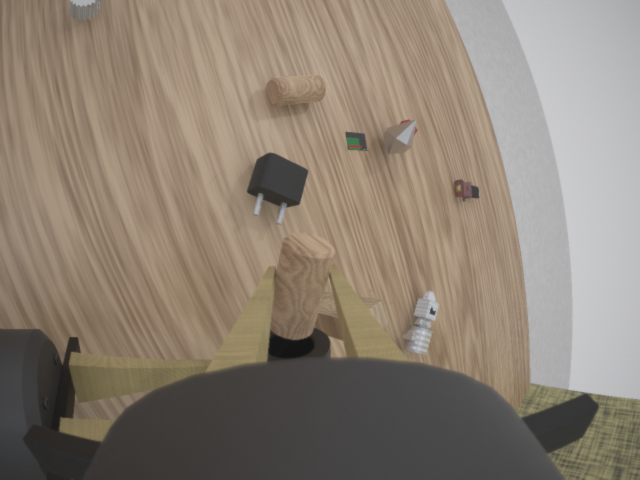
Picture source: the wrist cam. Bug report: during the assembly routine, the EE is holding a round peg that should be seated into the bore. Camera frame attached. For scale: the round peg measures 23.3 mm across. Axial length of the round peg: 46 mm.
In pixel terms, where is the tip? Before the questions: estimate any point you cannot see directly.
(289, 327)
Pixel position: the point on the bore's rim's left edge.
(265, 345)
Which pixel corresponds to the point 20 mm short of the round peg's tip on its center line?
(297, 293)
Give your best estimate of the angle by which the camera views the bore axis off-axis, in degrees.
58
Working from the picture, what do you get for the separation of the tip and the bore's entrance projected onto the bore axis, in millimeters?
6
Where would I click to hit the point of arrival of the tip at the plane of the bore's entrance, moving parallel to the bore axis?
(290, 338)
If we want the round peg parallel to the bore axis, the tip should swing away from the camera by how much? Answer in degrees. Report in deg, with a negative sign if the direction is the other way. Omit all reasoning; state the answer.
-9
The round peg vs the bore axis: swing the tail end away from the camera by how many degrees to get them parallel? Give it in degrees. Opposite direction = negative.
+9
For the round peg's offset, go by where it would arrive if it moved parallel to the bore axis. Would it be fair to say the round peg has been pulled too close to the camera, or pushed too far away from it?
pushed
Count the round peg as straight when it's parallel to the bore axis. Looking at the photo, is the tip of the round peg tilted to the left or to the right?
To the left.
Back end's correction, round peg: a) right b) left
b
